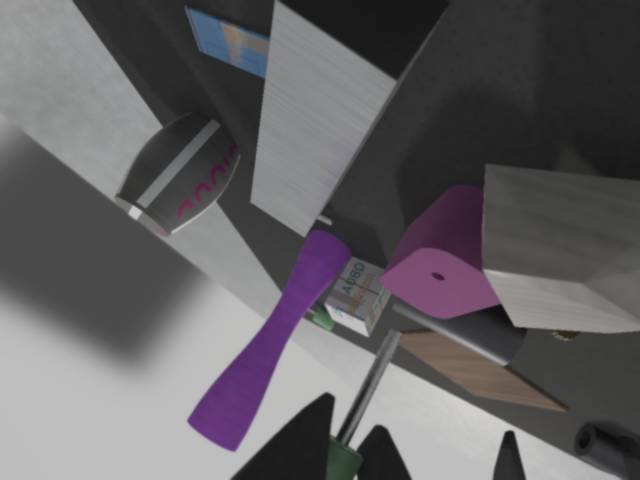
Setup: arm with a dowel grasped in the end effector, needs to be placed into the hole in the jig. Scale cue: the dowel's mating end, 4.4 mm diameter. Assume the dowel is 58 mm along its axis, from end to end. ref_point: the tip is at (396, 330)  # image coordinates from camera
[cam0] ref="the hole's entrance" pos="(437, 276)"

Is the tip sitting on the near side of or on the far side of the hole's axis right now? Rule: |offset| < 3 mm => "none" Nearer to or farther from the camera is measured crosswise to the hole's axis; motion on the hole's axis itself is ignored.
Near side

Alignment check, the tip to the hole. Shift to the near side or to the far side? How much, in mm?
3.6 mm to the far side

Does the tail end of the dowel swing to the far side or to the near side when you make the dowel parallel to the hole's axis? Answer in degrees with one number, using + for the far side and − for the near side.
-4

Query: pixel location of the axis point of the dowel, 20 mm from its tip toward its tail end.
(368, 387)

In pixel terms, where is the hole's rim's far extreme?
(436, 279)

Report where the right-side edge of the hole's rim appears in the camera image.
(444, 279)

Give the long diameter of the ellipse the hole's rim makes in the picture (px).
15

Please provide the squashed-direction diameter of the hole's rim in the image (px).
6

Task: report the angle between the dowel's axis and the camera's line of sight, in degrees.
78

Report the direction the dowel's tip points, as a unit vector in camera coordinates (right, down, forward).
[0.50, -0.81, 0.31]

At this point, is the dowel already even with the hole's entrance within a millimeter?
No

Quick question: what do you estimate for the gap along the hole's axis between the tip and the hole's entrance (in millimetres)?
25.6

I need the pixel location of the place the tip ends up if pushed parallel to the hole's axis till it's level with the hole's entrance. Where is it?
(427, 266)

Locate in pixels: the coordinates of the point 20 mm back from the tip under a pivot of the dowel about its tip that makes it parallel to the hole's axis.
(369, 387)
